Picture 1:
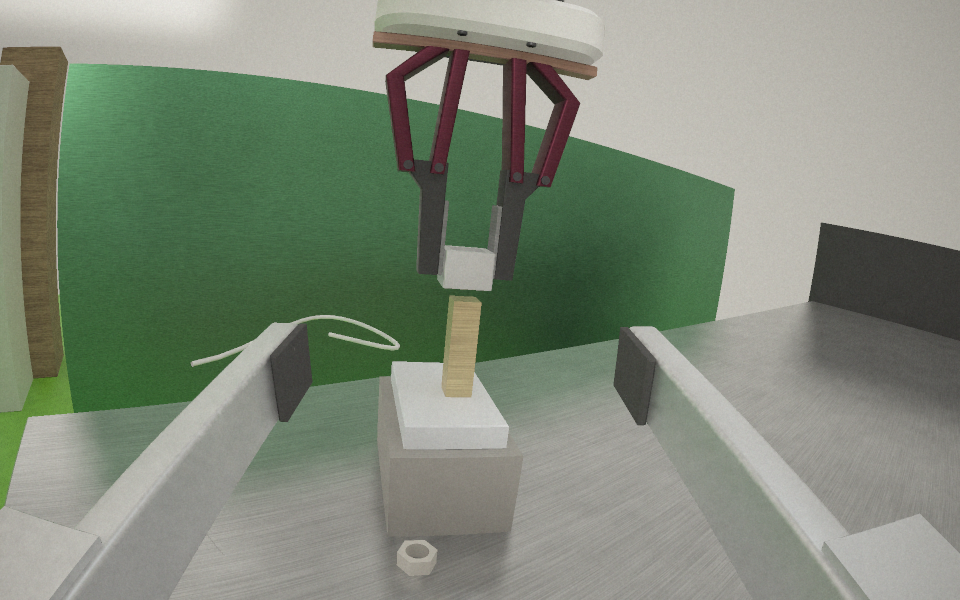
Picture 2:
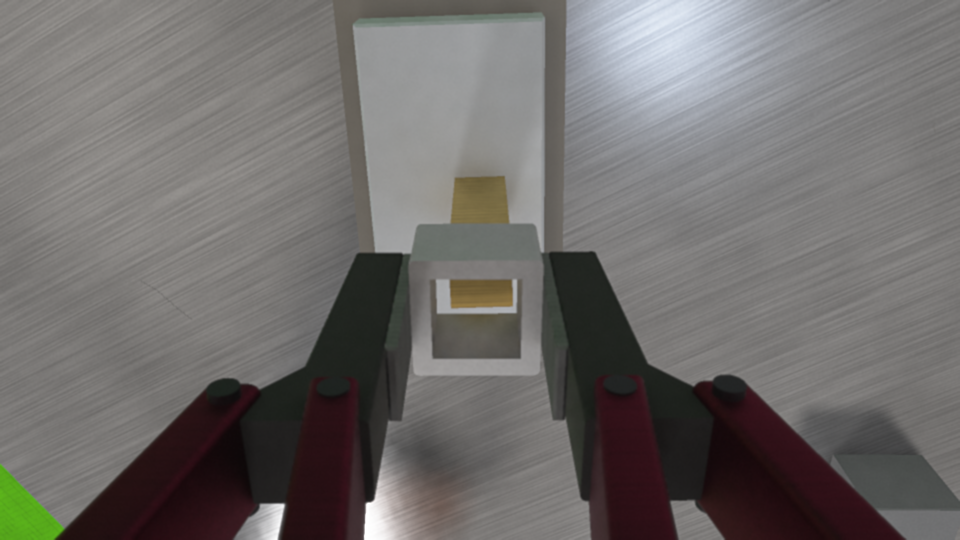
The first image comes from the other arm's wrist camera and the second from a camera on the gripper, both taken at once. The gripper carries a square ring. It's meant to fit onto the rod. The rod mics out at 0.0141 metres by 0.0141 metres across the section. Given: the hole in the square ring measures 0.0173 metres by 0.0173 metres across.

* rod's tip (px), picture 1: (465, 299)
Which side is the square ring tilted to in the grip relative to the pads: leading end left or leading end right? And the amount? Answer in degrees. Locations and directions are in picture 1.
0 deg
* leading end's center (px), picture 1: (463, 285)
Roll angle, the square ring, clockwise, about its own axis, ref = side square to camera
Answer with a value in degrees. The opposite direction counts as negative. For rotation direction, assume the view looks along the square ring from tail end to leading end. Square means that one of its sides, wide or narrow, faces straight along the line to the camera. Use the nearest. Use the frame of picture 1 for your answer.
-11
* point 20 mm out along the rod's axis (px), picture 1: (468, 260)
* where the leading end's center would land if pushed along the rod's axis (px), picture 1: (462, 297)
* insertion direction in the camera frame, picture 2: [0.00, -0.42, 0.91]
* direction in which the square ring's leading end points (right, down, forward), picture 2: [0.00, -0.42, 0.91]
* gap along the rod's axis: 6.5 mm
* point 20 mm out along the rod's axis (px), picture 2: (481, 323)
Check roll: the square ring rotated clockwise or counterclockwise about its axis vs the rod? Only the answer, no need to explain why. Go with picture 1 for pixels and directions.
clockwise
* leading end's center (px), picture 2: (476, 277)
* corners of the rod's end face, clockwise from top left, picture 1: (449, 295), (475, 296), (481, 302), (454, 301)
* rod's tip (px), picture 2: (480, 279)
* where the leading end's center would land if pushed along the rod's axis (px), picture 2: (476, 264)
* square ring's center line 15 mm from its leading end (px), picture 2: (476, 310)
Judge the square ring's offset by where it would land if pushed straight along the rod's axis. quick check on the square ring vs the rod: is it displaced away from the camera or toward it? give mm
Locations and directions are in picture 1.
away from the camera, 3.4 mm
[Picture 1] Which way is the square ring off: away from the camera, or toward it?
away
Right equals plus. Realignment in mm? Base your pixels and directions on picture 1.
1.6 mm
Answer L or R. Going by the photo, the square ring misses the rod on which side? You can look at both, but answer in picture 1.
L
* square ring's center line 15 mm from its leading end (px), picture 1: (466, 256)
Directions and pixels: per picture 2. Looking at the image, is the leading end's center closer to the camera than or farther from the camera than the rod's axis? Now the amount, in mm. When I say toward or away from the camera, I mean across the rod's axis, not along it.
closer, 3.6 mm
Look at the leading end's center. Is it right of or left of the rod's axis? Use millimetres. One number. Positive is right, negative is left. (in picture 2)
-0.9
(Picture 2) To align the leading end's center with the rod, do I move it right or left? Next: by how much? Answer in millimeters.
right, 0.9 mm
